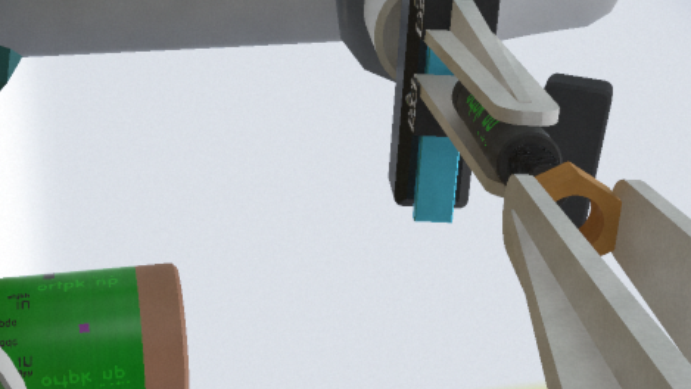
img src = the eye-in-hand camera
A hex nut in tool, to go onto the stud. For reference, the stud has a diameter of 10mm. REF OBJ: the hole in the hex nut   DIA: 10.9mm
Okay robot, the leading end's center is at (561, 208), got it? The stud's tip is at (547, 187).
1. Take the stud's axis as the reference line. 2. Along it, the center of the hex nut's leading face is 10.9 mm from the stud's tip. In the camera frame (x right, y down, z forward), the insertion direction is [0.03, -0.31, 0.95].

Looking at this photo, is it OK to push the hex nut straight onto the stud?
Yes. It's lined up and straight, so push it straight on.

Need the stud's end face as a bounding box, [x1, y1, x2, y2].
[523, 164, 572, 210]

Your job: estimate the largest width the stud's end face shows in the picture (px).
50 px

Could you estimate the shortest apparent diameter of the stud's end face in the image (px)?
45 px

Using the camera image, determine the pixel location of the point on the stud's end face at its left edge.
(523, 187)
